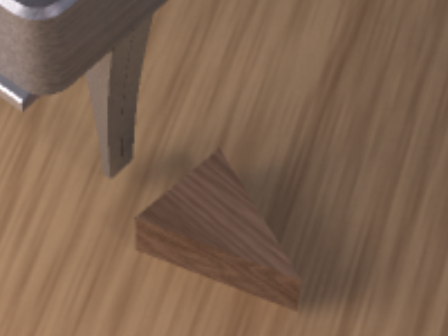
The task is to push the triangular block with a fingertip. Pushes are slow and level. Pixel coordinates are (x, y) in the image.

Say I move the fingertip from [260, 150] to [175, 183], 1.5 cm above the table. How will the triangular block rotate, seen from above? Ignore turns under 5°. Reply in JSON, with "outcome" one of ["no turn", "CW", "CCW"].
{"outcome": "CCW"}
